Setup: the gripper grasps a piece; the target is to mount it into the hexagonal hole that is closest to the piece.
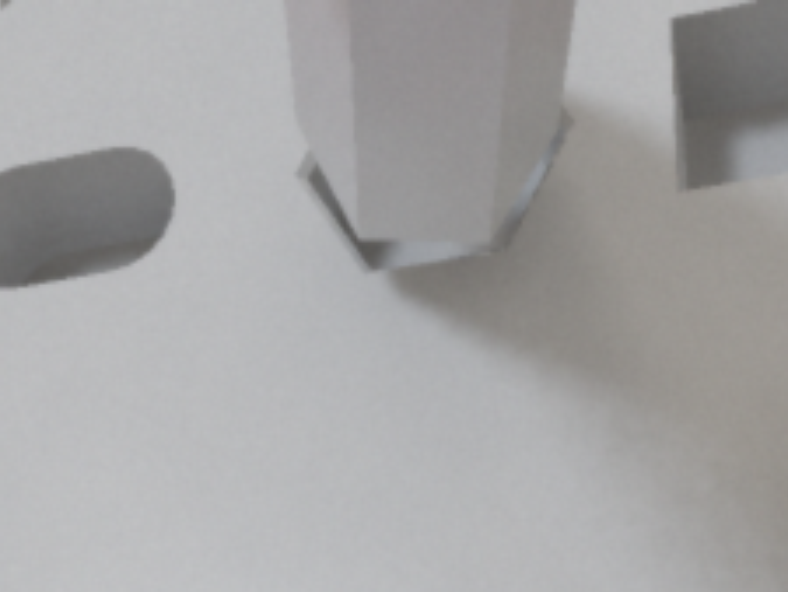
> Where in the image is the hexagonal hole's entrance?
(432, 149)

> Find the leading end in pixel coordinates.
(426, 130)

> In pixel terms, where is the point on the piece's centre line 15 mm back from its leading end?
(428, 45)

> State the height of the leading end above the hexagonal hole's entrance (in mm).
7 mm

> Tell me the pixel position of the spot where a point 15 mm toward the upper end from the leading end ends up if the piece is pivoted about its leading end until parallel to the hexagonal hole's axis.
(392, 21)

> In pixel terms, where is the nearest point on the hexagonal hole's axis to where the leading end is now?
(419, 105)

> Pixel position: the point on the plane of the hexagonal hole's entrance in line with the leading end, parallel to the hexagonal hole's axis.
(440, 173)

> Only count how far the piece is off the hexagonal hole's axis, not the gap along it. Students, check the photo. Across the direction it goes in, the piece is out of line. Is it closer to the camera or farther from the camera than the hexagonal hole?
Closer

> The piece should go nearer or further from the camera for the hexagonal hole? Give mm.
Further, 3 mm.

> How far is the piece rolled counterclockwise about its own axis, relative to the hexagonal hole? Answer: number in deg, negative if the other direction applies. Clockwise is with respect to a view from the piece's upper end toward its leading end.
-4

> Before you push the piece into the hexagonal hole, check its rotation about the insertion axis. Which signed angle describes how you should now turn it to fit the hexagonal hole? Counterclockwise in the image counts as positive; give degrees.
+4°

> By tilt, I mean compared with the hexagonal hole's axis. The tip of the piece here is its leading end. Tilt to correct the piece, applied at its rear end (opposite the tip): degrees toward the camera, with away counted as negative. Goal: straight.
-14°

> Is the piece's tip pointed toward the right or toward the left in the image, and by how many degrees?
Toward the left, 10°

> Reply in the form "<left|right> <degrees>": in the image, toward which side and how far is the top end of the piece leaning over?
right 10
